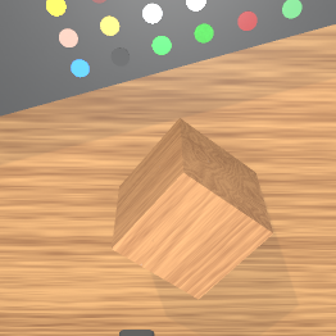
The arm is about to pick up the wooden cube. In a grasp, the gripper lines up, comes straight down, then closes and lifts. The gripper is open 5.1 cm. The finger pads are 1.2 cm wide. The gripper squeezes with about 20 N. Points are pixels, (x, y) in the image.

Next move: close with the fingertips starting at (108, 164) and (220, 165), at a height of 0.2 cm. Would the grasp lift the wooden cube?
No.
